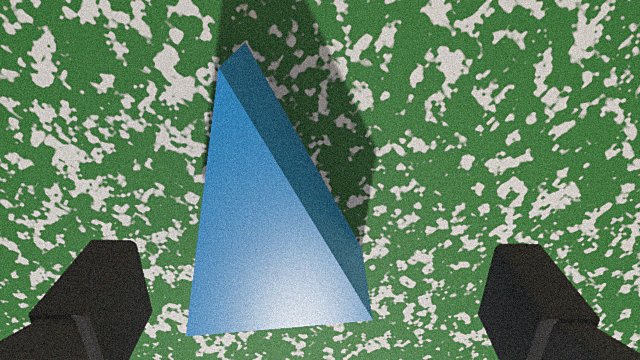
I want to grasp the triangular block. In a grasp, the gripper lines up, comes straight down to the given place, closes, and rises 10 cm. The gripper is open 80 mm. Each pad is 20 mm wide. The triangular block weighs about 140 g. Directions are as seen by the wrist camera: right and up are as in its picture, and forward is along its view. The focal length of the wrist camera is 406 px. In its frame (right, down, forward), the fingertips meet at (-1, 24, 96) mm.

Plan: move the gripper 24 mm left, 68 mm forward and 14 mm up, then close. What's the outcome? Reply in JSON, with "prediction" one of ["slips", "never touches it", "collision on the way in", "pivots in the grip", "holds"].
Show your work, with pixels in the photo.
Open fingertips: (157, 203) and (356, 205)
Their height above the table: 12 mm
Way in: clear.
The fingers overlap it by 32 mm from their tips.
Width at the pads: 51 mm
Once gripped, the pads press on it about 20° from head-on.
Weight: about 140 g
Center of mass: (269, 224), 3 mm horizontally from the middle of where it's gripped
The pads can hold that.
Answer: {"prediction": "holds"}

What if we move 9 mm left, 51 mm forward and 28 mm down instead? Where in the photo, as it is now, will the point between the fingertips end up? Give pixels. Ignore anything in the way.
(292, 322)

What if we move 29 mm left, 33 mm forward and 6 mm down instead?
(226, 272)

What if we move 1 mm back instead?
(316, 281)

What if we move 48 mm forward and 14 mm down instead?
(317, 286)

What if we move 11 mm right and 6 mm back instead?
(363, 285)

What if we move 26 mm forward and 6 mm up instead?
(316, 240)
